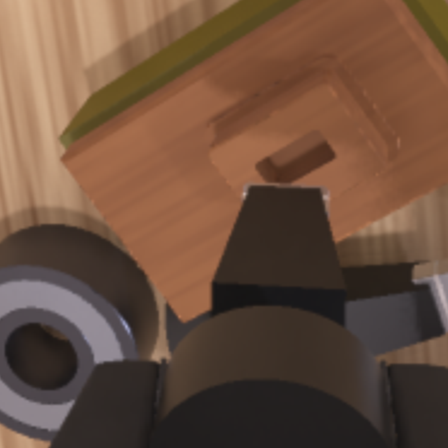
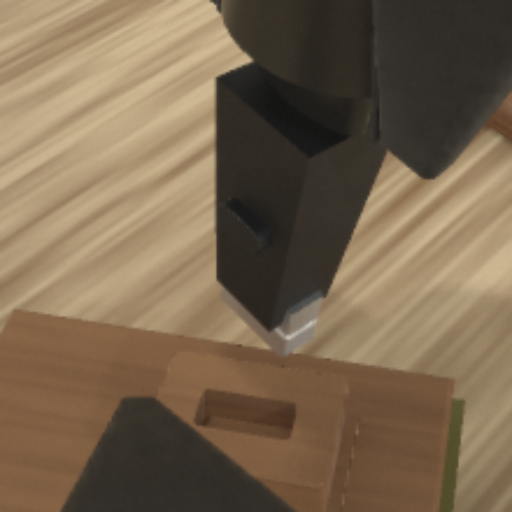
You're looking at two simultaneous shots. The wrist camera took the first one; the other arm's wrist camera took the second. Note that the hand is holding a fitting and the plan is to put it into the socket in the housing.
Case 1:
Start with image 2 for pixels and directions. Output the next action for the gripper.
Tilt the fitting's rear end 8 degrees to the left, pivoting on its tip. Turn it 36 degrees anticlockwise, as seen from its rear end. Move the fitting 2.8 mm to the left and 1.3 mm toward the viewer. Then guide it straight in.
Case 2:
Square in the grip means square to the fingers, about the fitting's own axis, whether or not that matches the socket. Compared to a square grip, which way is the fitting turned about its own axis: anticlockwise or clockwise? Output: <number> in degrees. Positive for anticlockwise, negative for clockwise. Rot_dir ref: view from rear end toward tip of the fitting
-1
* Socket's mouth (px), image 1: [295, 161]
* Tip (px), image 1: [285, 199]
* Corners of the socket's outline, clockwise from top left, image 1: [252, 164], [317, 127], [338, 157], [273, 193]
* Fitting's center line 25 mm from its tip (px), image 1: [281, 280]
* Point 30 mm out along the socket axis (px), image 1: [269, 255]
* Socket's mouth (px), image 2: [246, 414]
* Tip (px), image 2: [265, 318]
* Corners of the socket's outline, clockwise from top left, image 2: [204, 388], [299, 403], [289, 440], [191, 424]
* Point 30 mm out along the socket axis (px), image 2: [244, 265]
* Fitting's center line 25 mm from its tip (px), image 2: [292, 185]
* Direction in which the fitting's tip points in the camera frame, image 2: [-0.18, 0.80, 0.57]
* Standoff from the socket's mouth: 18.5 mm
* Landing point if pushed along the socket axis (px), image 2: [265, 406]
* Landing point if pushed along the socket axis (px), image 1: [300, 146]
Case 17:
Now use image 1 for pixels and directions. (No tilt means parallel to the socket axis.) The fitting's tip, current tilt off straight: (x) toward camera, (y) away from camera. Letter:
y
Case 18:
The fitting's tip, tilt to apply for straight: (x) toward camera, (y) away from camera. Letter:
x
